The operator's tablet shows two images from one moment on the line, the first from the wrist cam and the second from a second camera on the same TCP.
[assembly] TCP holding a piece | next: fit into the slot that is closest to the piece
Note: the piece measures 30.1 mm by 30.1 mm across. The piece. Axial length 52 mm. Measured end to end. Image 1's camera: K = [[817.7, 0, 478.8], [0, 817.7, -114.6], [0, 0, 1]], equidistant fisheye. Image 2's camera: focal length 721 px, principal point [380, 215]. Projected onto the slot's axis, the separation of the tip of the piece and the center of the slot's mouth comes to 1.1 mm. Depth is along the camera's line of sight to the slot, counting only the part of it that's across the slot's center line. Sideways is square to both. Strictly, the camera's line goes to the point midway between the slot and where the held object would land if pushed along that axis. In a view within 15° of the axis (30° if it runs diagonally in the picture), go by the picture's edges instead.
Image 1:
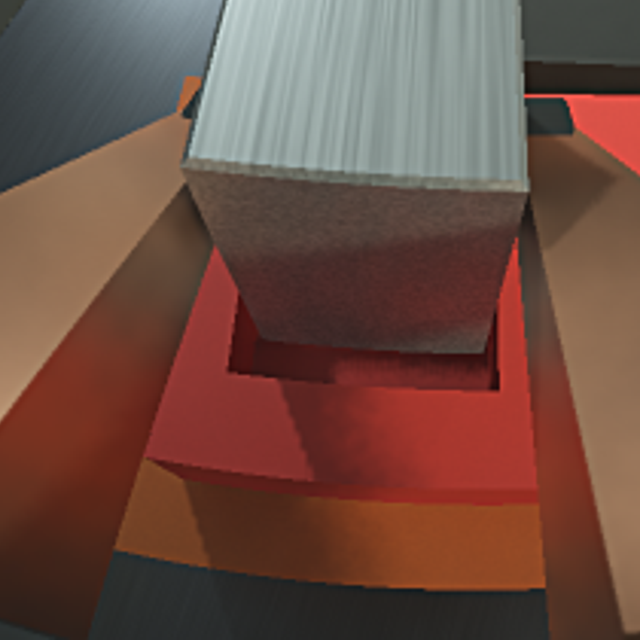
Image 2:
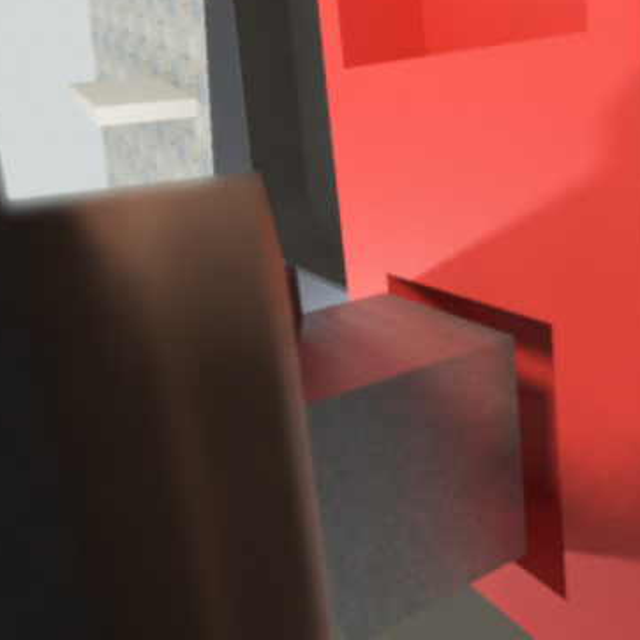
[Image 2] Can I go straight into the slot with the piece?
Yes. It's lined up and straight, so push it straight in.
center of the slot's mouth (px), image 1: [369, 266]
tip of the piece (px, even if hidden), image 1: [378, 255]
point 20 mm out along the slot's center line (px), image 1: [363, 206]
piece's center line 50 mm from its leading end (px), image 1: [366, 51]
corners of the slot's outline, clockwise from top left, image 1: [262, 149], [496, 163], [499, 391], [226, 372]
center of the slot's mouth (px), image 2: [465, 417]
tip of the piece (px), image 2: [453, 408]
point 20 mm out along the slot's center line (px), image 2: [347, 464]
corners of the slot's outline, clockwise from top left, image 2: [386, 272], [551, 323], [566, 601], [405, 482]
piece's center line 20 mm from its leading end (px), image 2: [333, 453]
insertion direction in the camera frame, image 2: [0.85, -0.17, 0.51]
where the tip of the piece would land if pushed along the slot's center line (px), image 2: [459, 406]
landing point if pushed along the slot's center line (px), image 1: [378, 257]

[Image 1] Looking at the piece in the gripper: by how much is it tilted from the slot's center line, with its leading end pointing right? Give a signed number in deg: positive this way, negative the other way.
0
